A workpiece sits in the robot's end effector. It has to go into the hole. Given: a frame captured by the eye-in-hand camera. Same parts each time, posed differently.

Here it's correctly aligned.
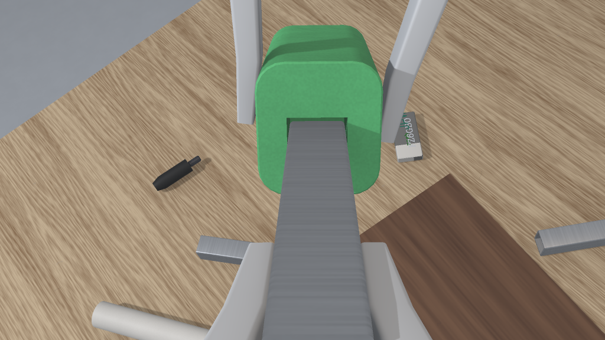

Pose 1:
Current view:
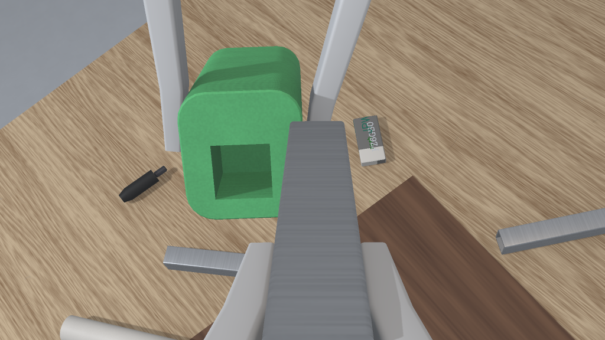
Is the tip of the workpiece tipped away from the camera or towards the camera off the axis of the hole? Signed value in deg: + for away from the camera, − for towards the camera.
0

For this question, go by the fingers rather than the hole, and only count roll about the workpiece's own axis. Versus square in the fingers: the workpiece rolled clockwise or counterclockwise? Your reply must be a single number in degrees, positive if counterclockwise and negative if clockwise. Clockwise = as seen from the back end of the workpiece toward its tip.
0

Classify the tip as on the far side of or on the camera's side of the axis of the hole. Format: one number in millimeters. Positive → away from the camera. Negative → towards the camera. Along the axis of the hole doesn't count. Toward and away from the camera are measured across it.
-9.8

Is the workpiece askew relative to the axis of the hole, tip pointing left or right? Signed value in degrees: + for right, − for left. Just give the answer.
2
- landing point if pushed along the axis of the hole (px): (316, 144)

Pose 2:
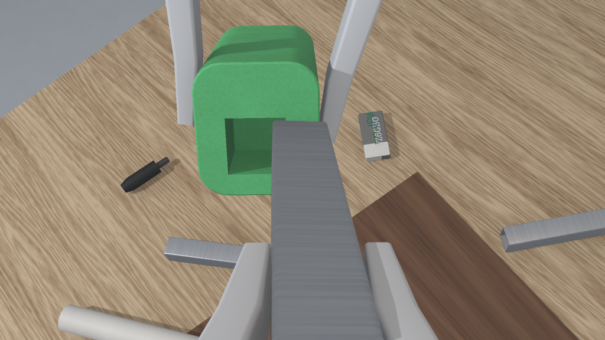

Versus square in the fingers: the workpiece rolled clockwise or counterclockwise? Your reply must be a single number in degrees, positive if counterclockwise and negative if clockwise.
-3

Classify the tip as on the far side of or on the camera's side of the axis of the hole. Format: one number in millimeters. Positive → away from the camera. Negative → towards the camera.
-1.5

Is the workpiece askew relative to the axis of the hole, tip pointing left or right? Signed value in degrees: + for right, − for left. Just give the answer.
-2
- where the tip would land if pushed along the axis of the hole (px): (299, 145)
